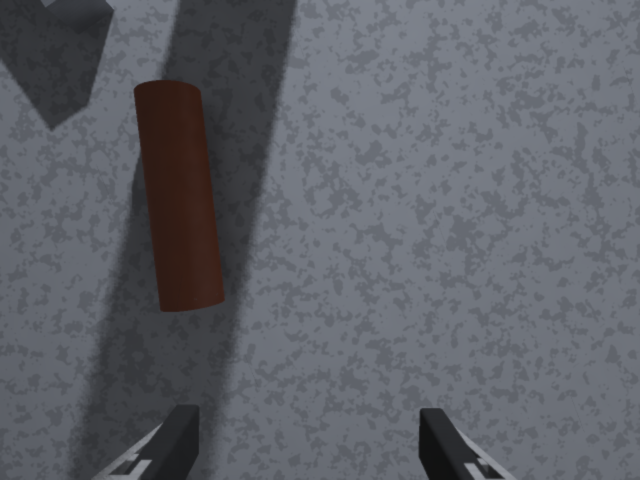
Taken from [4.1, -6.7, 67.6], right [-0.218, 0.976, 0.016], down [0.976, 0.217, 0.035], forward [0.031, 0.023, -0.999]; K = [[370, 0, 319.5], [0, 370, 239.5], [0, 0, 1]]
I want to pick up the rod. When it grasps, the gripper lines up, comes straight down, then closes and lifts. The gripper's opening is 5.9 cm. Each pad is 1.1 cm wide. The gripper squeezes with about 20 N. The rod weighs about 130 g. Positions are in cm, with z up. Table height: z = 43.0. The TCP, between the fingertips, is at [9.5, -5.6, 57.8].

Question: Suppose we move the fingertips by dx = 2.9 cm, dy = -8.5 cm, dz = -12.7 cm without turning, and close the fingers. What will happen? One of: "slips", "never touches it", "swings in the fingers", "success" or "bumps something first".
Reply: never touches it
